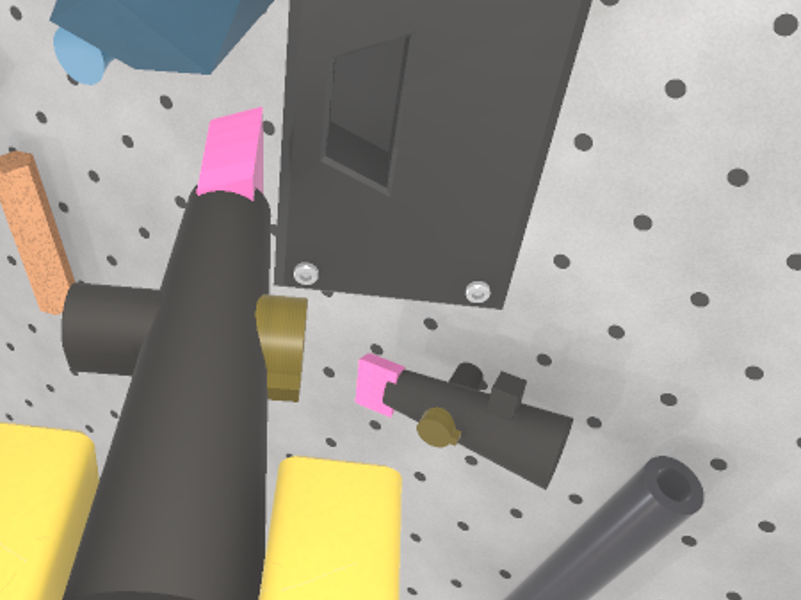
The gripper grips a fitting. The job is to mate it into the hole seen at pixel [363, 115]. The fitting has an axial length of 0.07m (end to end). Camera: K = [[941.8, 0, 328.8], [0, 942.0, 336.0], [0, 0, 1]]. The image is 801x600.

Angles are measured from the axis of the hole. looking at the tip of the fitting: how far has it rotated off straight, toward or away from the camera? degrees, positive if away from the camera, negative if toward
-12°
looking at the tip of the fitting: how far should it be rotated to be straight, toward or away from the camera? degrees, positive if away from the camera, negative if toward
+12°
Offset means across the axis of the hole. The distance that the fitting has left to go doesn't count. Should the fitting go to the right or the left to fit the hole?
It should go to the right.
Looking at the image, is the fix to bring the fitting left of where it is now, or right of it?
The fix is to bring it right.
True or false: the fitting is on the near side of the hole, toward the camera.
False
